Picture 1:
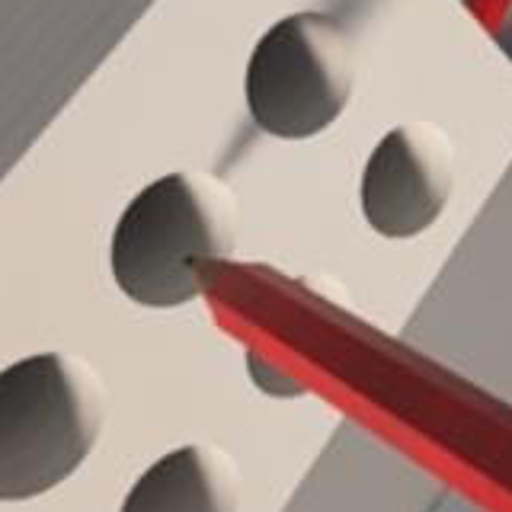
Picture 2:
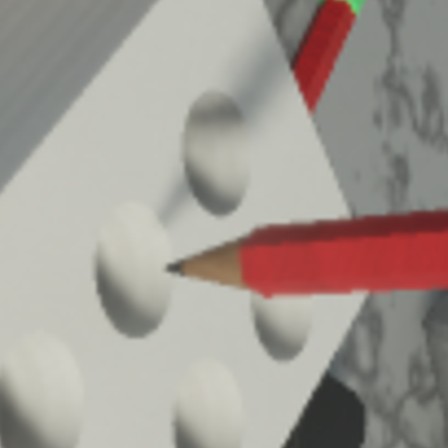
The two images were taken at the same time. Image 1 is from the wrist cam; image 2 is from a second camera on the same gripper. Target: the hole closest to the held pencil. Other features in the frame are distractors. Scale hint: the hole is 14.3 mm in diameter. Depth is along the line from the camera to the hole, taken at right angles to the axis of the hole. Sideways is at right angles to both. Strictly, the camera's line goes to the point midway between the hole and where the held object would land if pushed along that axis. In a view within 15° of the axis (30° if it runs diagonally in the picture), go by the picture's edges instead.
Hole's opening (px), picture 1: [177, 239]
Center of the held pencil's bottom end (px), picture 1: [186, 259]
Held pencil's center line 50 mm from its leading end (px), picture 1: [478, 444]
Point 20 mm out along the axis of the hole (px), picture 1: [290, 291]
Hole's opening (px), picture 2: [135, 270]
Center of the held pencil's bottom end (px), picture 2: [166, 268]
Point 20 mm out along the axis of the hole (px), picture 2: [304, 263]
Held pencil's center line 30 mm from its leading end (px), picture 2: [422, 250]
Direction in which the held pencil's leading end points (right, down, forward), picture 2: [-0.70, 0.08, 0.71]
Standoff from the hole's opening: 5.4 mm
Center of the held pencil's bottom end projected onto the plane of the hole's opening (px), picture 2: [123, 270]
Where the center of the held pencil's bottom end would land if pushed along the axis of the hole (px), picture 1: [158, 246]
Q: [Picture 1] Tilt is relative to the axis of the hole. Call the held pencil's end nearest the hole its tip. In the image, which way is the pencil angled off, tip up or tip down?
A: Tip up
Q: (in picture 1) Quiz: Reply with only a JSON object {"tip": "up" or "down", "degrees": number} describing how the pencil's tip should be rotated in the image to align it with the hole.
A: {"tip": "down", "degrees": 3}
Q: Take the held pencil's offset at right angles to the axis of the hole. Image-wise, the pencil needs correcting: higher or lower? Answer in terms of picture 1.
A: Higher
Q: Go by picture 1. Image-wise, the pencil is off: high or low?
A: Low
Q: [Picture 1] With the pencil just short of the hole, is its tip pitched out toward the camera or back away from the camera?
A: Back away from the camera
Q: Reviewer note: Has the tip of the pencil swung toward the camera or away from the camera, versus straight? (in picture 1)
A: The tip has swung 6° away from the camera.
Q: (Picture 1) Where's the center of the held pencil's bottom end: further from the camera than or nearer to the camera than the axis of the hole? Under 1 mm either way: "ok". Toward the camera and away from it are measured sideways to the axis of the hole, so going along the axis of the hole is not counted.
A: Nearer
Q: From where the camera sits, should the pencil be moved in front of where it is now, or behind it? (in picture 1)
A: behind
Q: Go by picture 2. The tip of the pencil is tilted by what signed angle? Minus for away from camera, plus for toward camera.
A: -6°
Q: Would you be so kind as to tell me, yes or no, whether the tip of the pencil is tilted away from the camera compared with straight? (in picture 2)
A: Yes
